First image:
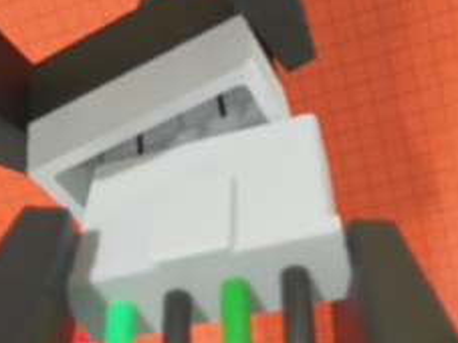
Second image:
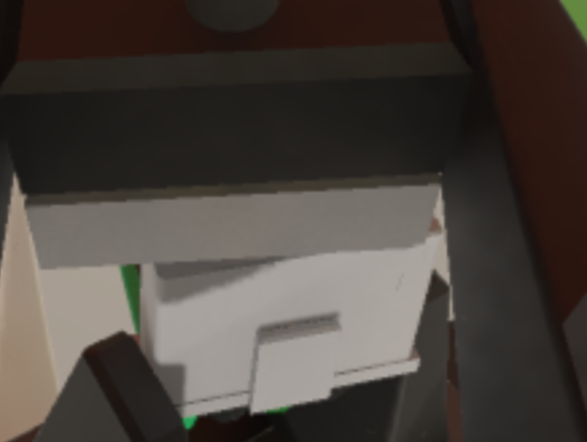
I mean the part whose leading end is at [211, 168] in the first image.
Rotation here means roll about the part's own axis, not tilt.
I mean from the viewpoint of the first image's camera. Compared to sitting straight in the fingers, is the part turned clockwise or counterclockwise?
Counterclockwise
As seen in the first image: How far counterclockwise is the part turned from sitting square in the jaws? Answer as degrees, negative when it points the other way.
19
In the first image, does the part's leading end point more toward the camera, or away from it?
Away
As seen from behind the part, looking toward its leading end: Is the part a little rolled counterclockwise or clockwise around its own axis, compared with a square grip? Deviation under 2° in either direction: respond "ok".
Counterclockwise
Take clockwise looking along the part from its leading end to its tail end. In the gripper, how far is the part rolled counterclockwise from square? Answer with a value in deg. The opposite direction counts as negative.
-19
